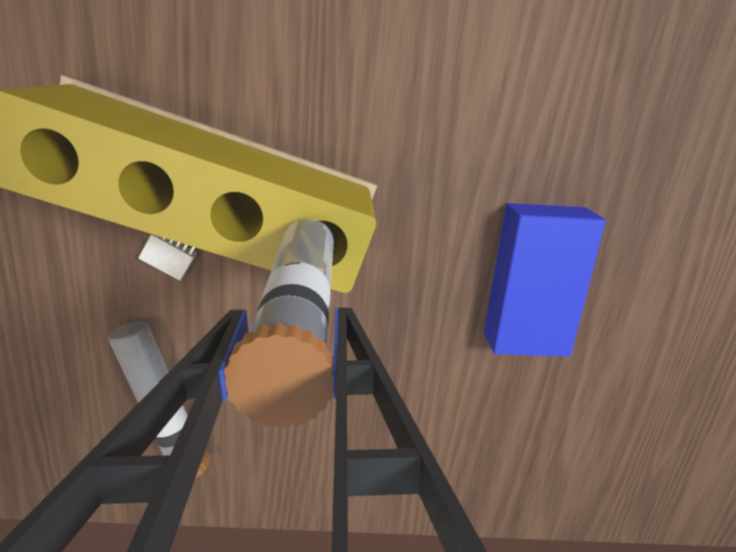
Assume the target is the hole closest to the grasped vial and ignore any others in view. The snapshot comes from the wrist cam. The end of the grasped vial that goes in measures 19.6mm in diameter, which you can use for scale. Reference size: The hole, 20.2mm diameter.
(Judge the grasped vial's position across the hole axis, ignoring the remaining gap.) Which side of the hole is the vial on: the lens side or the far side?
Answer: the lens side
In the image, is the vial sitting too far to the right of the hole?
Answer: No
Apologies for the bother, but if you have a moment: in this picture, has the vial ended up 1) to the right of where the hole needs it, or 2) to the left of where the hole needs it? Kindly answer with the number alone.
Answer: 2
